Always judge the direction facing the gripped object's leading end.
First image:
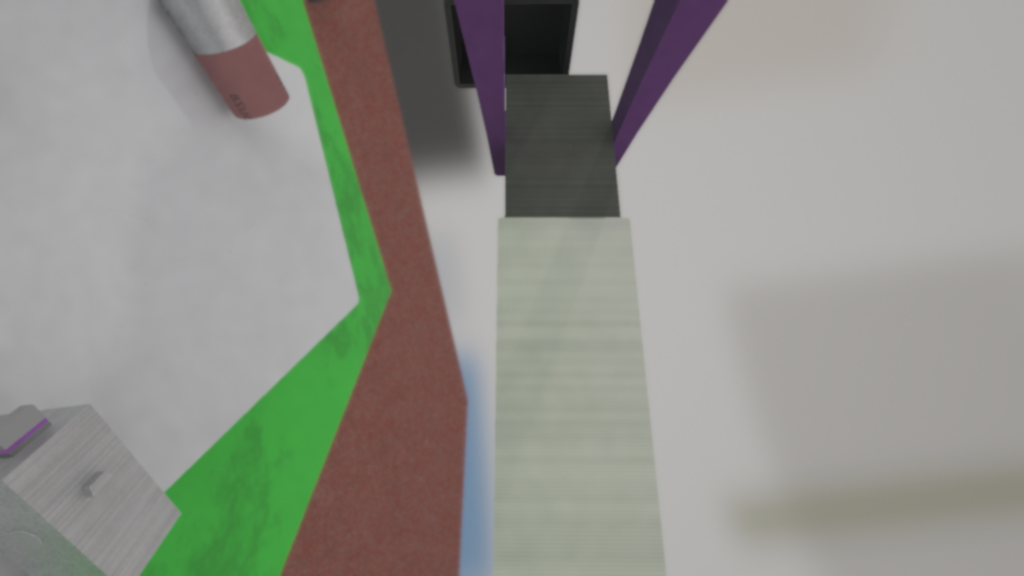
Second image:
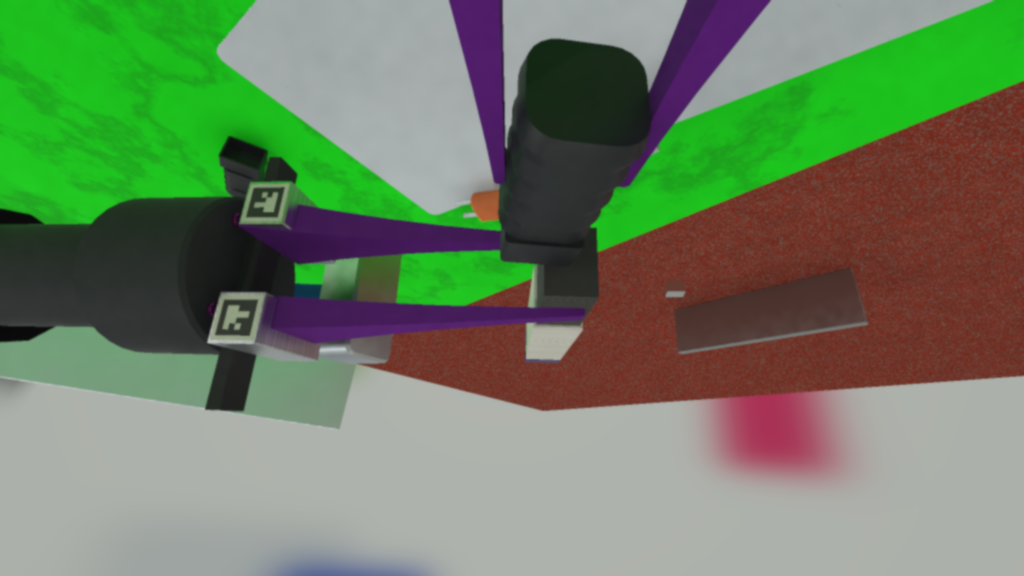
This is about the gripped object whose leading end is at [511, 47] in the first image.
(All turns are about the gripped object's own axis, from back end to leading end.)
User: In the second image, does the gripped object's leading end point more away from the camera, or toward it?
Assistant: Away
